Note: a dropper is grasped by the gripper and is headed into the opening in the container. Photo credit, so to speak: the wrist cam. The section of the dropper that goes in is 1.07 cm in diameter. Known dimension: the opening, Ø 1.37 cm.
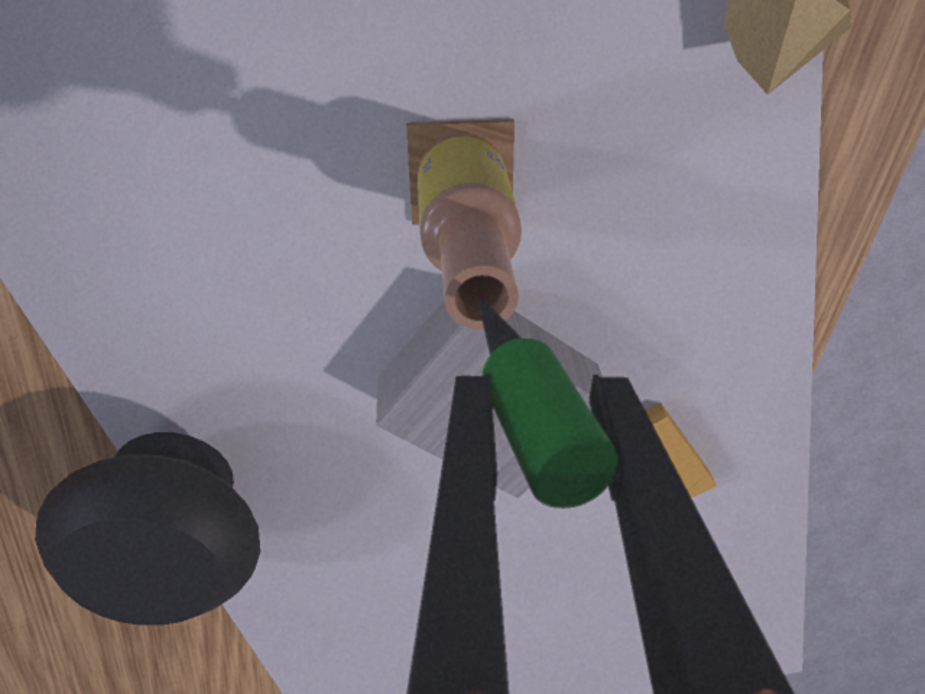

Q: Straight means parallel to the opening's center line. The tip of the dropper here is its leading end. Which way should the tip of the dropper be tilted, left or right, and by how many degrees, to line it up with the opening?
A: Right, 10 degrees

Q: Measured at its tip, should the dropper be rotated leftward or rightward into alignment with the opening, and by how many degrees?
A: Rightward, 10°

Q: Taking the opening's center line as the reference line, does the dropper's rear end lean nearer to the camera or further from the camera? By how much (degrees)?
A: nearer, 2°

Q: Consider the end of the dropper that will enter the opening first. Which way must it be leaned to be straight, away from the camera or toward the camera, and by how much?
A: Toward the camera, 2°

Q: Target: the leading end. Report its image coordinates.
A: (482, 303)

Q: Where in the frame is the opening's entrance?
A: (481, 298)

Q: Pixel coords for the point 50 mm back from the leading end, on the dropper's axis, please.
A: (545, 419)

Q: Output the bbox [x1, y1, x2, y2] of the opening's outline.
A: [455, 275, 508, 321]

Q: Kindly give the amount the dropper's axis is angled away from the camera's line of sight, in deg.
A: 31°

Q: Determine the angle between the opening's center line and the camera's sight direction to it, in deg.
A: 32°

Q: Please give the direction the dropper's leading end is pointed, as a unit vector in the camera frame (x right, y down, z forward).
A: [-0.23, -0.51, 0.83]

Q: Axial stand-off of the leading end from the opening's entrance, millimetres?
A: 2 mm

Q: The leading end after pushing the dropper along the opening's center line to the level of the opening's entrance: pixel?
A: (481, 298)
